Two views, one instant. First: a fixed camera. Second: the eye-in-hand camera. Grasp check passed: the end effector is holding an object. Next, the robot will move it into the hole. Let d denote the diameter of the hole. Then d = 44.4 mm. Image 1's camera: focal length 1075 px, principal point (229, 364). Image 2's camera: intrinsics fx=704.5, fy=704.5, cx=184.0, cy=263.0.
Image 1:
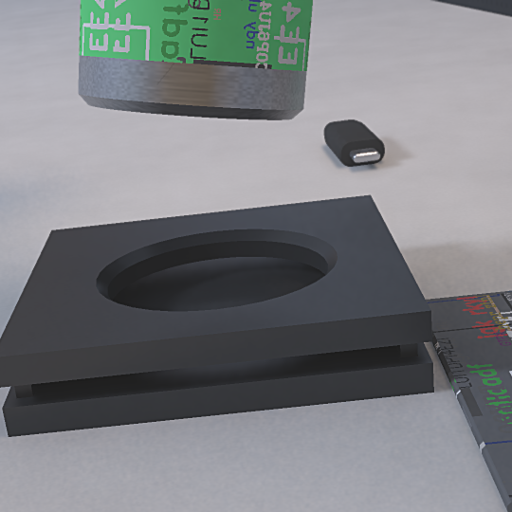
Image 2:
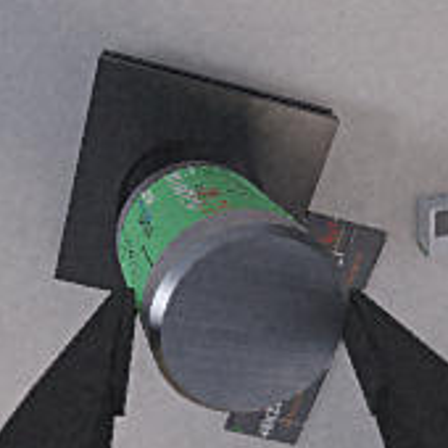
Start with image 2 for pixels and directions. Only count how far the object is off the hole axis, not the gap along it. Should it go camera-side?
No.
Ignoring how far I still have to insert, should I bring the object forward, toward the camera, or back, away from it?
I should bring it back.
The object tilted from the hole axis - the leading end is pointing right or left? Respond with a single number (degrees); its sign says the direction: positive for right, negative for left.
-12
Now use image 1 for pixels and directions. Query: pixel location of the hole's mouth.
(216, 266)
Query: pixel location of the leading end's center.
(190, 111)
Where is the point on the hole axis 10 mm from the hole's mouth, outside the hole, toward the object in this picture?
(210, 218)
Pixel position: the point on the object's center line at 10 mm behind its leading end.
(194, 57)
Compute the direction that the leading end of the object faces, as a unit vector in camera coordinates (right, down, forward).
[-0.07, 0.96, 0.27]
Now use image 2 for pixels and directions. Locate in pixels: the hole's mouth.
(191, 210)
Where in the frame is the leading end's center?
(191, 234)
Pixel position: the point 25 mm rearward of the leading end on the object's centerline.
(213, 266)
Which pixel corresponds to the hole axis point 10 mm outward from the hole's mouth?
(191, 222)
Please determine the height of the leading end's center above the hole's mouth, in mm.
30
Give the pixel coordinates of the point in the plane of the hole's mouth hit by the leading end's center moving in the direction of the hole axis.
(191, 196)
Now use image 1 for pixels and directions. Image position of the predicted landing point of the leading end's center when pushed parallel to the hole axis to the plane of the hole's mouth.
(209, 259)
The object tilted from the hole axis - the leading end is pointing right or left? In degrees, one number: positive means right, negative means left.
-11
